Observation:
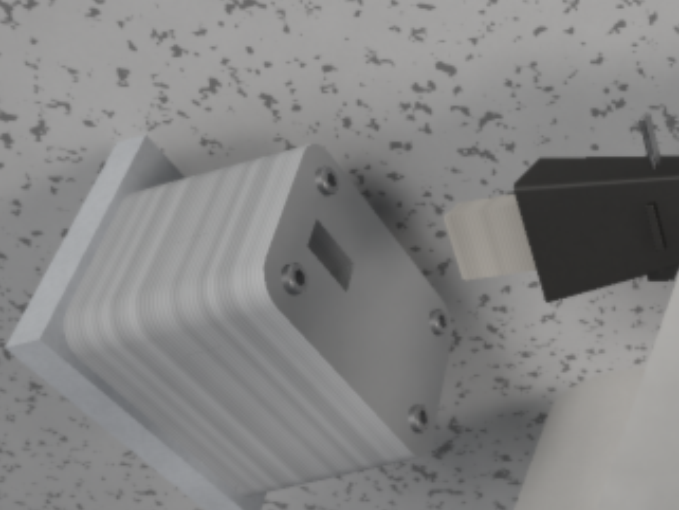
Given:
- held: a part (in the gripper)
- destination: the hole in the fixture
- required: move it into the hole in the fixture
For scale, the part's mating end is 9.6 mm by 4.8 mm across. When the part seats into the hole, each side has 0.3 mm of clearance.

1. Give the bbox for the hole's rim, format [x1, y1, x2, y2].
[307, 218, 354, 292]
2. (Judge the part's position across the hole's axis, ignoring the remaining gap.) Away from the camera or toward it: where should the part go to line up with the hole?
Away from it
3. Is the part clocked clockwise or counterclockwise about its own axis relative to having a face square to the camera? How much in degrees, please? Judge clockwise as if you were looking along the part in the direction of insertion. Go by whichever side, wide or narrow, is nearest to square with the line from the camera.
counterclockwise, 19°
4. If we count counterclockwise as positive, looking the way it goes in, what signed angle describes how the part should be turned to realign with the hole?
25°
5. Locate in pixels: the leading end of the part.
(459, 241)
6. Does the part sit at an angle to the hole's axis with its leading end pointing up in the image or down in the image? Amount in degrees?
up, 6°
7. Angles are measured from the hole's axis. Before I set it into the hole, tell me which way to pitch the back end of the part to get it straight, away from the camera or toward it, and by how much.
Away from the camera by 2°
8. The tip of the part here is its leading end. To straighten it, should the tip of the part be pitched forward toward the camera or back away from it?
The tip should be pitched forward toward the camera.
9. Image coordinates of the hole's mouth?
(331, 255)
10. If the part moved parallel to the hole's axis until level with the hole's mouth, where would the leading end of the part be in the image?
(323, 276)
